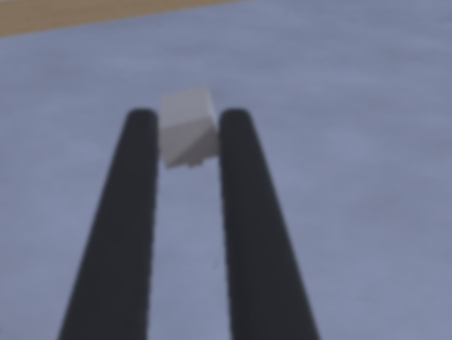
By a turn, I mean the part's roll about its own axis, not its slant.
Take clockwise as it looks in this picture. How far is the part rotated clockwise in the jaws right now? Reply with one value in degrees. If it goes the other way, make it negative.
-15
